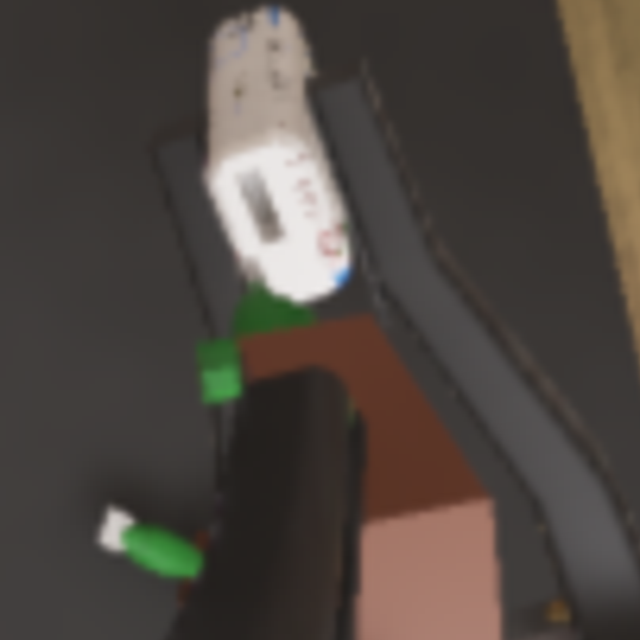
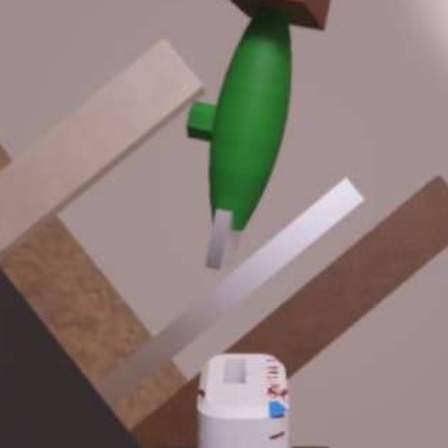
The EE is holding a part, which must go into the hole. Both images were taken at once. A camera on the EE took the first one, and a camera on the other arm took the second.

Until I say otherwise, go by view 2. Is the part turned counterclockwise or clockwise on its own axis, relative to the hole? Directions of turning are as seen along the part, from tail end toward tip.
Clockwise
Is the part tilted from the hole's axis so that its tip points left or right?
Left
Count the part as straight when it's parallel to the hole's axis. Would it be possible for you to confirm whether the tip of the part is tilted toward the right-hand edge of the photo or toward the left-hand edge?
It is tilted toward the left-hand edge.
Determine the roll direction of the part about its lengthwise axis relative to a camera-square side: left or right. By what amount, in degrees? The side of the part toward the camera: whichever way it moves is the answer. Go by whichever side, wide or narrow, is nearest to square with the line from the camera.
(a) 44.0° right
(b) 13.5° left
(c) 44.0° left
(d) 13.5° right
b
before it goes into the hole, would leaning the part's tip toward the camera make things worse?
yes
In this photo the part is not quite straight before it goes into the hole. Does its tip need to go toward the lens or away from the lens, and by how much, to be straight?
Away from the lens, 5.1°
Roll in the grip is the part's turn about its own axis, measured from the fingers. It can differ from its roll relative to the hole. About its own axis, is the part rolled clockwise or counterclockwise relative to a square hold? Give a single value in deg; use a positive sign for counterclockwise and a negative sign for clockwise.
-14.7
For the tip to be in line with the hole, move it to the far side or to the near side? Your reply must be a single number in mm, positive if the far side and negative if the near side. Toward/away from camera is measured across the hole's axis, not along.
2.0
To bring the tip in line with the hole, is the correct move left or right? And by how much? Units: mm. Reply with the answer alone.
2.4 mm right
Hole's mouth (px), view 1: (260, 207)
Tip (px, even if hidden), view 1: (250, 293)
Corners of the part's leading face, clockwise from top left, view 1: (236, 258), (255, 255), (264, 326), (246, 329)
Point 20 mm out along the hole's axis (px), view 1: (262, 277)
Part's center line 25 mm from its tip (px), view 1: (286, 366)
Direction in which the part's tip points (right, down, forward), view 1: [-0.23, -0.39, 0.89]
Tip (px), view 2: (220, 265)
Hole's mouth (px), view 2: (234, 370)
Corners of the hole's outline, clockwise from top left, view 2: (224, 358), (245, 358), (245, 383), (223, 383)
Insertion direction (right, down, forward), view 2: [-0.01, 0.99, 0.15]
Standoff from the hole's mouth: 19.1 mm
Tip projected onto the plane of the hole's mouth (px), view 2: (220, 375)
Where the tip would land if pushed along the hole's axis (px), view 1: (249, 225)
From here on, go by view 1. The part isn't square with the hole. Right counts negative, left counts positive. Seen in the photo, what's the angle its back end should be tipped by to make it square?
9.2°
